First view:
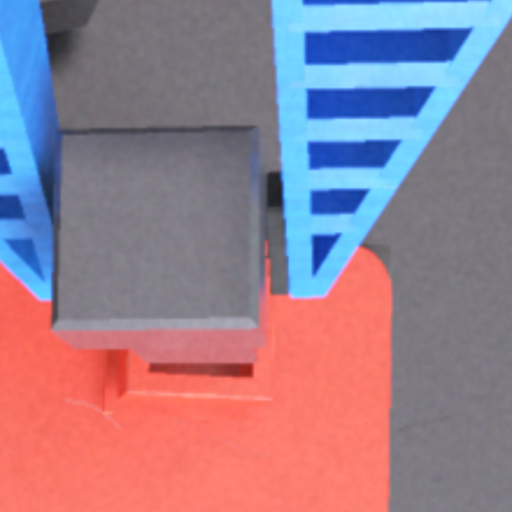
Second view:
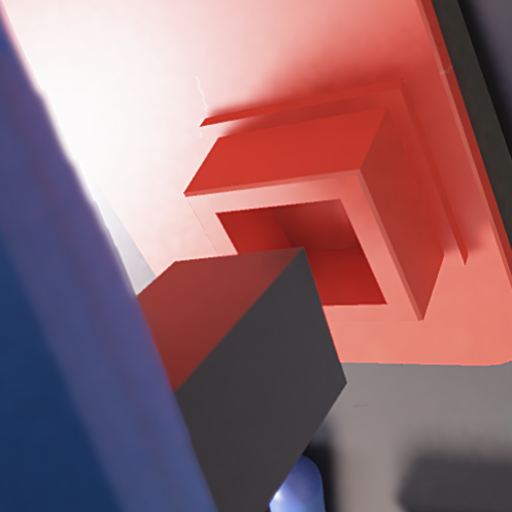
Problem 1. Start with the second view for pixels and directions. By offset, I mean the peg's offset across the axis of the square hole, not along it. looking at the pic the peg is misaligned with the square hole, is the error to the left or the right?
to the left

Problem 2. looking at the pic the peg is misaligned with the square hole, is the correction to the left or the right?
to the right

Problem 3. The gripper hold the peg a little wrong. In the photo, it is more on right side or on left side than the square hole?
Left side

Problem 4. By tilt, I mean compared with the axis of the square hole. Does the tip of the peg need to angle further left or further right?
Further left

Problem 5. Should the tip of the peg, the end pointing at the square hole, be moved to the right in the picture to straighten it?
No

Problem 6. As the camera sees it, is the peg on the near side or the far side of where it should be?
the near side

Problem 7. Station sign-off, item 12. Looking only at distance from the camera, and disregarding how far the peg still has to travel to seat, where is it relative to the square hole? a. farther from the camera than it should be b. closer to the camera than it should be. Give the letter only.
b

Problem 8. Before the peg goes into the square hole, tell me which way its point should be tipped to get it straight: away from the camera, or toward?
Toward

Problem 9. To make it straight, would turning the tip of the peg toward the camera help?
Yes
